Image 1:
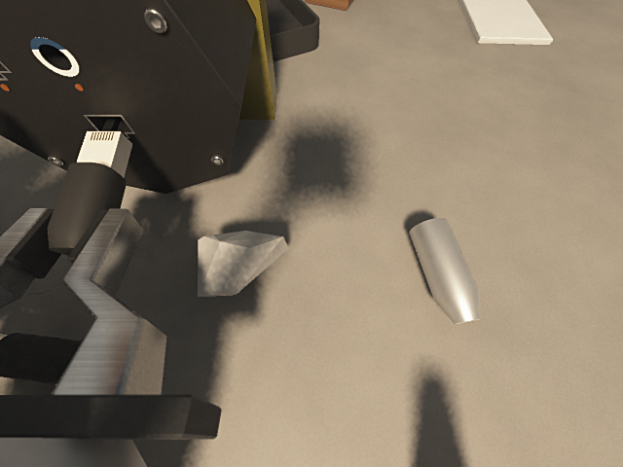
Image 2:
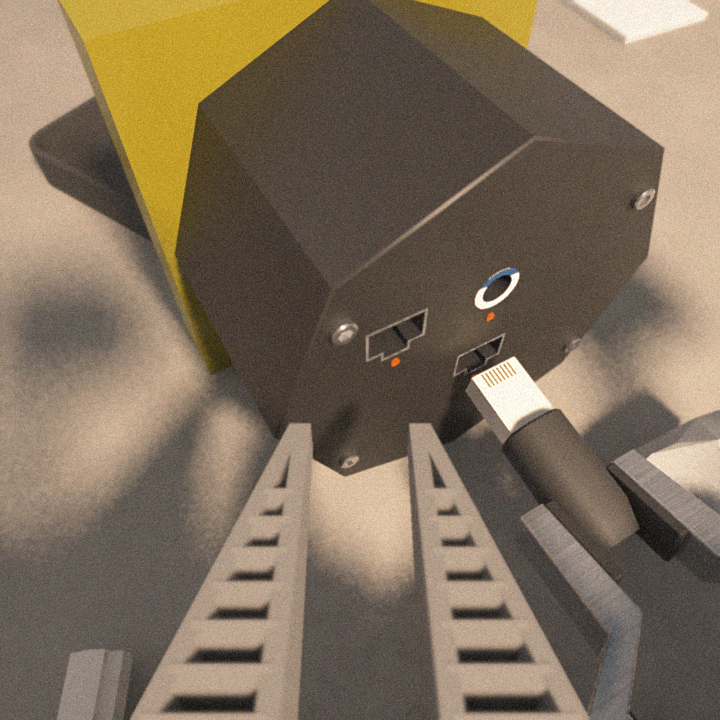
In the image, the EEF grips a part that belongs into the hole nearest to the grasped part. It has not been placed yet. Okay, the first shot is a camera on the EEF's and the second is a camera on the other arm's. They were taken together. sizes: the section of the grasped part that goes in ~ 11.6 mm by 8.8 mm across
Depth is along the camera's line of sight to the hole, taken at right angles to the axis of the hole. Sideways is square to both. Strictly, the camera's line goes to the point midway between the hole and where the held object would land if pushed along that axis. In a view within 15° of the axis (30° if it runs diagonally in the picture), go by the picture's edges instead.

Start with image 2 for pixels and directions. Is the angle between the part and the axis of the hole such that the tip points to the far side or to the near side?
Near side

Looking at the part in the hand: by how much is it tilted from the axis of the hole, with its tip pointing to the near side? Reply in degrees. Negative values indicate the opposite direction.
7

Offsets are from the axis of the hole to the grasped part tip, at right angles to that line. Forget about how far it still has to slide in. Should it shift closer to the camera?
Yes

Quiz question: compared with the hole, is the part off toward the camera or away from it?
Away from it

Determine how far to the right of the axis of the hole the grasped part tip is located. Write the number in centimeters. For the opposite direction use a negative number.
-0.09

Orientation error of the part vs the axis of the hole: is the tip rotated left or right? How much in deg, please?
Right, 4°

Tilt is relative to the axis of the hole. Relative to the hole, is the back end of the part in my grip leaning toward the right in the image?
No
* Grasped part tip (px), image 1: [110, 137]
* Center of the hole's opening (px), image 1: [110, 124]
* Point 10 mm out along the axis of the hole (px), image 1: [100, 144]
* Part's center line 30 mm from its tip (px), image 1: [87, 214]
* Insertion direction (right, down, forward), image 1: [0.00, -0.89, 0.45]
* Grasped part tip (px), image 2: [489, 373]
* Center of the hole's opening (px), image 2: [478, 355]
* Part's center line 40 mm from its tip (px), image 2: [603, 531]
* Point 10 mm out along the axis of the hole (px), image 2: [505, 387]
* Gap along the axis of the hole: 0.42 cm
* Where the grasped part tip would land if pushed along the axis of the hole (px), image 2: [478, 360]
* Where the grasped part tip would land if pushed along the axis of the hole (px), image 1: [114, 129]
